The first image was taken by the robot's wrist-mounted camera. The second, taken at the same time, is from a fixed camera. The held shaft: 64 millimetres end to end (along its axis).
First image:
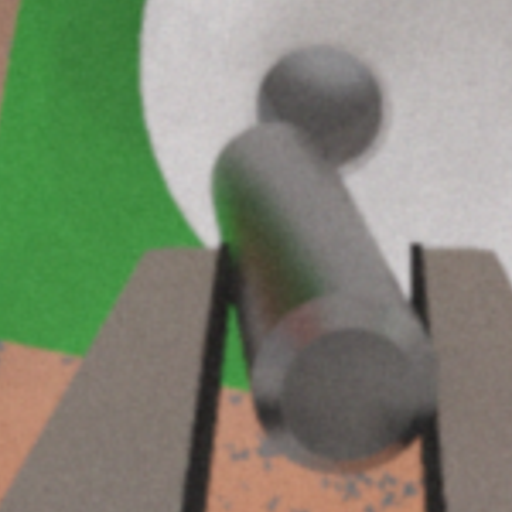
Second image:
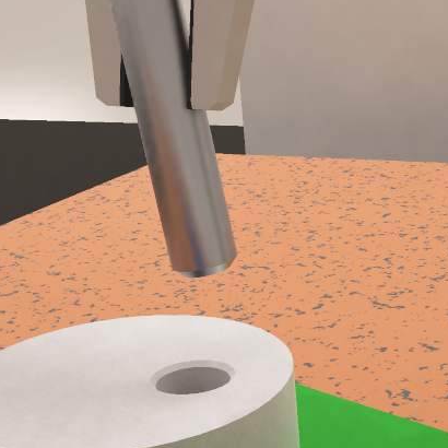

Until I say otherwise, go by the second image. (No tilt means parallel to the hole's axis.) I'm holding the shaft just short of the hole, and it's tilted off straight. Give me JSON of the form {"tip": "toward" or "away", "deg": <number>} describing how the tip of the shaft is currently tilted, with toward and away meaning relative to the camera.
{"tip": "toward", "deg": 4}
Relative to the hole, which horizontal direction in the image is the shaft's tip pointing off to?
Right
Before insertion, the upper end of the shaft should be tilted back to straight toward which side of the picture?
Right
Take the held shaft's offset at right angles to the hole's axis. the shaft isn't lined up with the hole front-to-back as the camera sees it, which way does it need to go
back, away from the camera
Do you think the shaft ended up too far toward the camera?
Yes
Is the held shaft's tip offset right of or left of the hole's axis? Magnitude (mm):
5.3 mm right
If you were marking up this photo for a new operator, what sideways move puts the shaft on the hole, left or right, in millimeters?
Left, 5.3 mm
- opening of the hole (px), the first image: [319, 110]
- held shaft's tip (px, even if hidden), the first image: [271, 180]
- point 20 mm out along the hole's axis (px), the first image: [316, 150]
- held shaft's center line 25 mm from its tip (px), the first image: [294, 243]
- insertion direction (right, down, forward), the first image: [0.02, -0.15, 0.99]
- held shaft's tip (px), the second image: [206, 270]
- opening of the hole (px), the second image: [192, 376]
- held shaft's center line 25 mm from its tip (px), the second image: [181, 156]
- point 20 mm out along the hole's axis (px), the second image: [183, 291]
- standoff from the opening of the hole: 24.6 mm
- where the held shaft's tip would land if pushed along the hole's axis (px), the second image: [216, 376]
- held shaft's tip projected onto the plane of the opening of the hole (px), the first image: [280, 128]
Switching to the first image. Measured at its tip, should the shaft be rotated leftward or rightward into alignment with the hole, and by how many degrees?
Rightward, 8°
